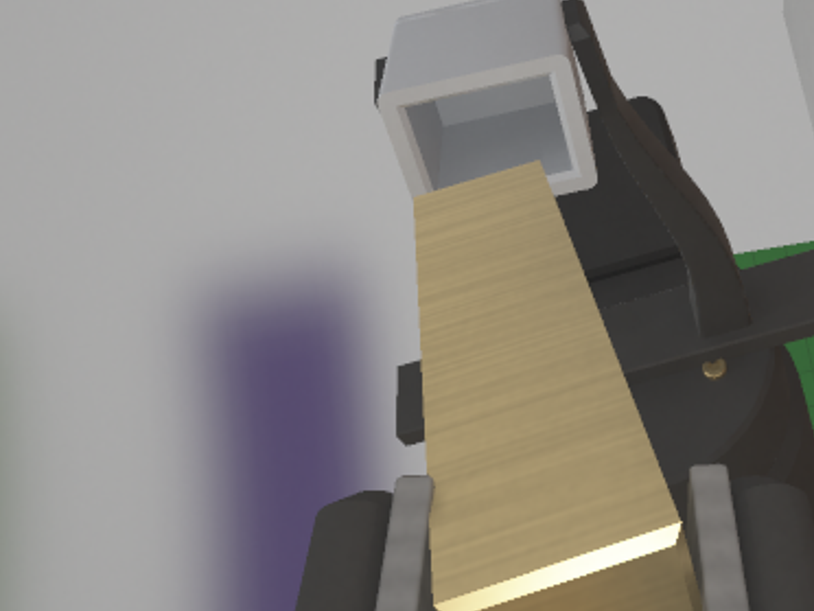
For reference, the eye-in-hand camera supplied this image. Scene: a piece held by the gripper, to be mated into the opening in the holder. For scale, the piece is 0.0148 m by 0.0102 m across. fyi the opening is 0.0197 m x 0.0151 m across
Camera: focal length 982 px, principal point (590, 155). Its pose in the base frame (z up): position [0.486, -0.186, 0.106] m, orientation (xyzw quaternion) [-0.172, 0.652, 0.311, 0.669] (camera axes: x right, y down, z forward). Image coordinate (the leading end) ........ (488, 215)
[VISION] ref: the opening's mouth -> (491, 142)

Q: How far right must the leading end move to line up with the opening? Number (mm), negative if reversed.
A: 0.3

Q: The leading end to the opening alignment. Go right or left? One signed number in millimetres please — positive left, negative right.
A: -0.3

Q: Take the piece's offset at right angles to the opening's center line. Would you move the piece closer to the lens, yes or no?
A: No

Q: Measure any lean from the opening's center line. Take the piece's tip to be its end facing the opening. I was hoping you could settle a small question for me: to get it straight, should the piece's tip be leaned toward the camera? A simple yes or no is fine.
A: Yes

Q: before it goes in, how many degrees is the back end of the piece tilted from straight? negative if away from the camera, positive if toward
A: +11°

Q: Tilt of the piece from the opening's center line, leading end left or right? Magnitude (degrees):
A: left, 5 degrees

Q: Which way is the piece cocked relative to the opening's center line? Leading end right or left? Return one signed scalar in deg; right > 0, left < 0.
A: -5

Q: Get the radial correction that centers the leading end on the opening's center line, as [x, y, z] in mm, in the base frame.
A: [-0.4, 2.8, 0.5]

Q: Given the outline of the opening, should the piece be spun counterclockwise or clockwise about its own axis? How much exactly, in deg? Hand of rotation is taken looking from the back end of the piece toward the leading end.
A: clockwise, 1 degree

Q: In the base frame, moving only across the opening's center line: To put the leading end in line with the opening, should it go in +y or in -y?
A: +y

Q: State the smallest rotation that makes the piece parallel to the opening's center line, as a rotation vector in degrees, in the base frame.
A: [-1, 8, -9]

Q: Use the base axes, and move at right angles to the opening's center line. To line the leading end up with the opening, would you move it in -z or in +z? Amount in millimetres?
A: +z, 0.5 mm

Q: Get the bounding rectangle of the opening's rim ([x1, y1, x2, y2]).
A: [404, 78, 573, 202]

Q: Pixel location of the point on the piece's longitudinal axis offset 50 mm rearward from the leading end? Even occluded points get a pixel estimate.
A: (553, 510)

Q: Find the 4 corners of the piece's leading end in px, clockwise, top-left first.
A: (421, 198), (534, 164), (553, 231), (443, 264)

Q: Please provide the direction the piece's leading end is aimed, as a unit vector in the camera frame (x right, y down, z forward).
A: [-0.19, -0.35, 0.92]

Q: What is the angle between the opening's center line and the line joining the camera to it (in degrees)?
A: 30 degrees

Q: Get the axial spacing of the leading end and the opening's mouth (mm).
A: 21.5 mm

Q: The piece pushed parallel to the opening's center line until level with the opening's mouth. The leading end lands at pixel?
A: (489, 124)

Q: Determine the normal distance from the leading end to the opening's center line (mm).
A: 2.8 mm
